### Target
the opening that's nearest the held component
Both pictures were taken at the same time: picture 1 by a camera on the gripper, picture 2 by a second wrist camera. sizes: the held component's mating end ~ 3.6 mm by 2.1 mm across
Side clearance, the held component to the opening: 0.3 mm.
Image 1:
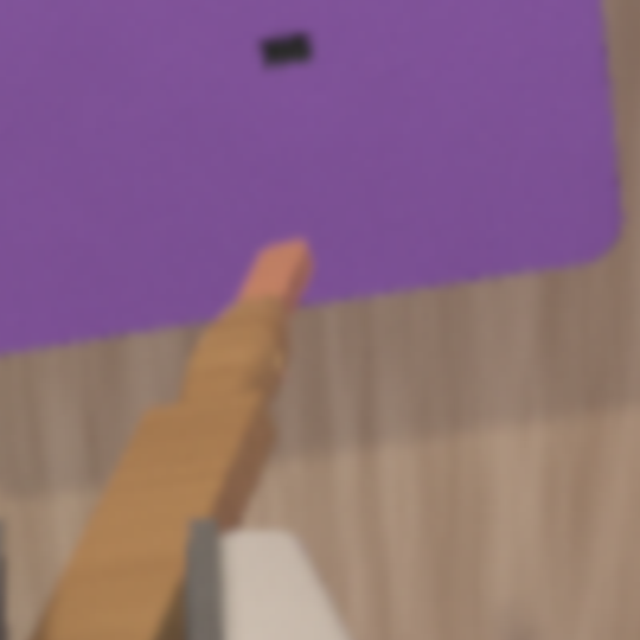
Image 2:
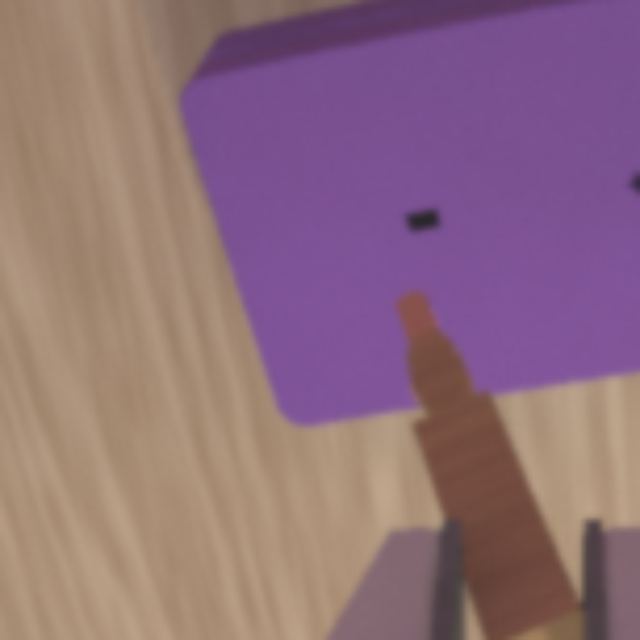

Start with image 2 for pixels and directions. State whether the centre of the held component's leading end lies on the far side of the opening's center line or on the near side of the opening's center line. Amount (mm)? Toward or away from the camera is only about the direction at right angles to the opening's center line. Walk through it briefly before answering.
Image 2: leading end at (409, 296), opening at (423, 220)
Image 1: leading end at (293, 247), opening at (286, 50)
Let g be the gap along the axis, d the offset away from image 2's camera, and s the offset to the right in image 2
s ≈ 0.0 mm
In image 2 it looks 8.8 mm out along the axis: 0.43 g + 0.9 d = 8.8
In image 1 it looks 15.0 mm out along the axis: 0.42 g - 0.86 d - 0.3 s = 15.0
Solving: g = 28.2 mm, d = -3.7 mm
Answer: Near side, 3.7 mm
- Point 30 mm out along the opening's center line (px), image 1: (305, 217)
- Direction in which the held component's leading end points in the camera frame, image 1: [0.26, -0.56, 0.78]
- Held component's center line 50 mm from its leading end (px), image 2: (511, 563)
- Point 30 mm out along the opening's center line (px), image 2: (403, 330)
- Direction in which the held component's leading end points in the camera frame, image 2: [-0.26, -0.61, 0.75]
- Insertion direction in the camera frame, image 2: [0.00, -0.61, 0.79]
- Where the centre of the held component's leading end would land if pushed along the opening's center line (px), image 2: (427, 196)
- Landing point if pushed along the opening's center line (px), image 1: (277, 87)

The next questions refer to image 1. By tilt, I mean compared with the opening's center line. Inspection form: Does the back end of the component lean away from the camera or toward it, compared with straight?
The back end leans 4° toward the camera.

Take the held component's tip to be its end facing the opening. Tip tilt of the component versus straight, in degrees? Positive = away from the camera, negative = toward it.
+4°
